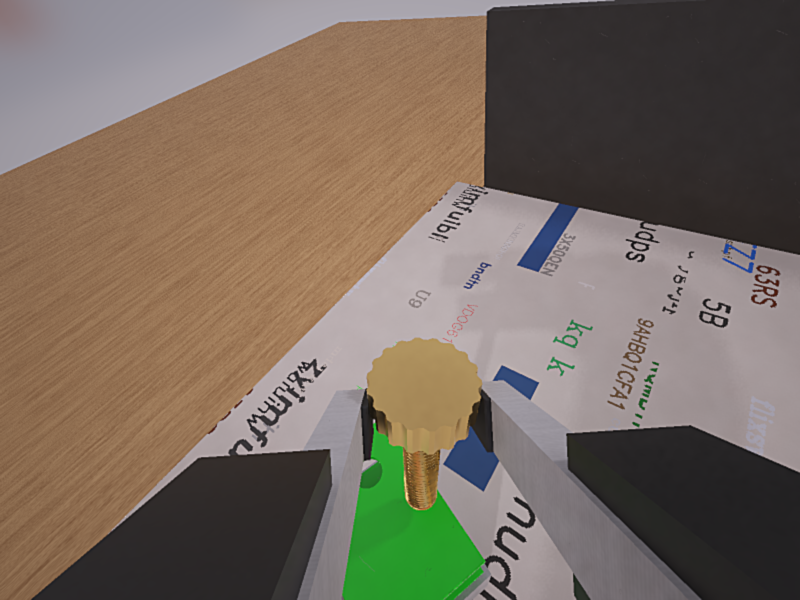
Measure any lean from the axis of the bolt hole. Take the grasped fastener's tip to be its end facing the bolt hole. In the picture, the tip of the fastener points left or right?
left
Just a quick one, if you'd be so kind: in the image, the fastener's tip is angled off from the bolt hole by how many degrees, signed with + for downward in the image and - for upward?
+9°
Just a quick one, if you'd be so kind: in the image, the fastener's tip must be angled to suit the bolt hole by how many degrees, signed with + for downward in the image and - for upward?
-9°
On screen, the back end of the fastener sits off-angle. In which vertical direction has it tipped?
Up
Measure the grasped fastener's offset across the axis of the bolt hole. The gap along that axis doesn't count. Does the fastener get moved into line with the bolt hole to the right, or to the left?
left
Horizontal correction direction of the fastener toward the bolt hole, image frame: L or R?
L
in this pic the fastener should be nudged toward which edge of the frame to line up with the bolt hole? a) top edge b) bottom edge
a
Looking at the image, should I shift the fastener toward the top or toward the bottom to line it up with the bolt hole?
Shift it toward the top of the image.
